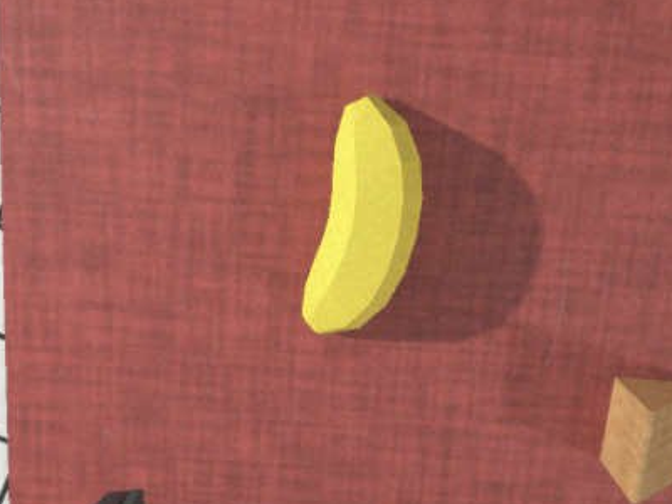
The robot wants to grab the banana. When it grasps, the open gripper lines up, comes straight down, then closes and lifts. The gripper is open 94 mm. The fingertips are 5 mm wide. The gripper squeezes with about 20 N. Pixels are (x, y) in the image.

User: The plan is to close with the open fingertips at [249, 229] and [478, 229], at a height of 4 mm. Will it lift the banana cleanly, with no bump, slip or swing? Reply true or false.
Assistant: true
